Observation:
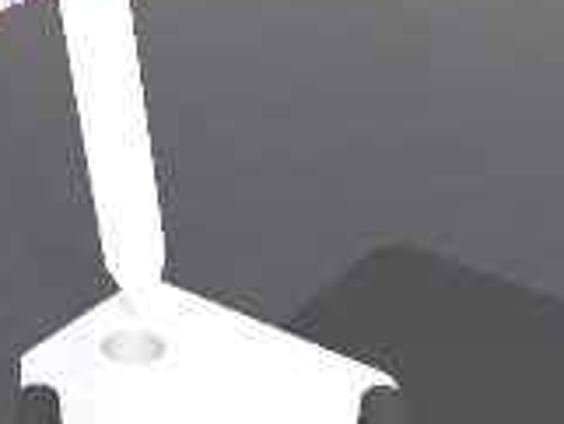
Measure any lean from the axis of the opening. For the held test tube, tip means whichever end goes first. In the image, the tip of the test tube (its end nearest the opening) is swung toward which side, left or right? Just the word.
right
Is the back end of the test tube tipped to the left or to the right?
left
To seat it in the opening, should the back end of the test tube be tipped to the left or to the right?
right
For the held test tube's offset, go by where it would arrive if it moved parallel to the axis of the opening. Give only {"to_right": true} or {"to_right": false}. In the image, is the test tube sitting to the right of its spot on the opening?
{"to_right": true}
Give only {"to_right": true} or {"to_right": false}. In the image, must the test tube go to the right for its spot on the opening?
{"to_right": false}
